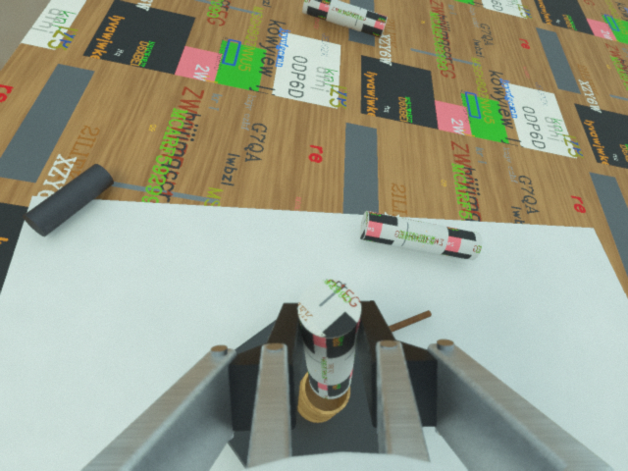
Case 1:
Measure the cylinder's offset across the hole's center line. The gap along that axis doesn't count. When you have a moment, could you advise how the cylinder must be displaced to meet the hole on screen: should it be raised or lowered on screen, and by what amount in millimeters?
Lowered, 2.9 mm
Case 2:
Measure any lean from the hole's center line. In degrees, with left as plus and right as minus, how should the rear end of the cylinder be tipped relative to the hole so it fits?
-14°
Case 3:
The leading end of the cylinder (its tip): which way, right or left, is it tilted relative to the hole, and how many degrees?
Right, 14°
